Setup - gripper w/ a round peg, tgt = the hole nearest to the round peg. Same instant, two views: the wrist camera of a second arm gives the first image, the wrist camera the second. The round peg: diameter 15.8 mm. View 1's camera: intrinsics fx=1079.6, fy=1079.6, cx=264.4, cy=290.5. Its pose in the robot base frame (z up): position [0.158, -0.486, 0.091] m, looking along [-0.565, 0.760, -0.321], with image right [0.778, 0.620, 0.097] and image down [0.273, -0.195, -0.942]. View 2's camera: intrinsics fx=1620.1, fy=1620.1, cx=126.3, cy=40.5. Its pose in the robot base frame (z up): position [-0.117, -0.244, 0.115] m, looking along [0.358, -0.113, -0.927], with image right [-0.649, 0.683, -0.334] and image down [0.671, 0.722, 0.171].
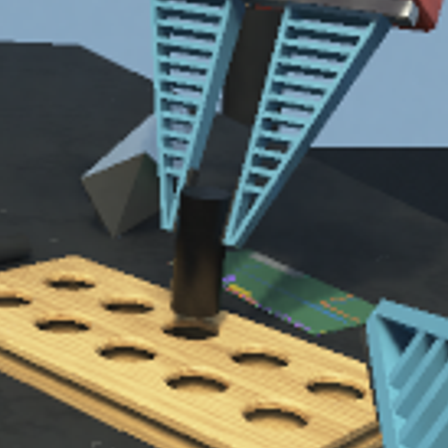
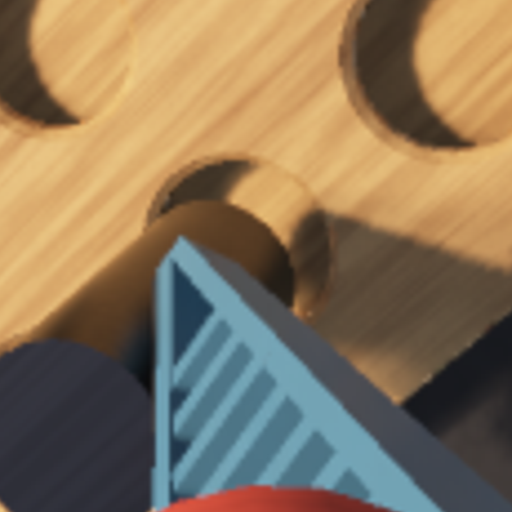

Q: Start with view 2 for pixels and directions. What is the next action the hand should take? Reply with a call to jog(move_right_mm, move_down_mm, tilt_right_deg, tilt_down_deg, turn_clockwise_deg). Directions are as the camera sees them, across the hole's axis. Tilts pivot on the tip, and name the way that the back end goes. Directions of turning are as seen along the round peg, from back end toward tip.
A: jog(0.5, -0.8, 0, 0, 0)
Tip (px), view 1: (195, 309)
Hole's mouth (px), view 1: (191, 328)
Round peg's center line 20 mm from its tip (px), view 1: (200, 249)
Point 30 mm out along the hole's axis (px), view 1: (198, 238)
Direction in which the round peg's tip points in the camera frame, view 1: [-0.10, 0.94, 0.32]
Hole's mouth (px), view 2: (238, 252)
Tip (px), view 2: (214, 280)
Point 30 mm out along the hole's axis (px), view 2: (139, 359)
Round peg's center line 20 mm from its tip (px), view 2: (146, 354)
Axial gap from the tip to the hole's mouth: 0.0068 m
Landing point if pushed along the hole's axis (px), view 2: (234, 259)
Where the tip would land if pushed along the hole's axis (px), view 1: (193, 329)
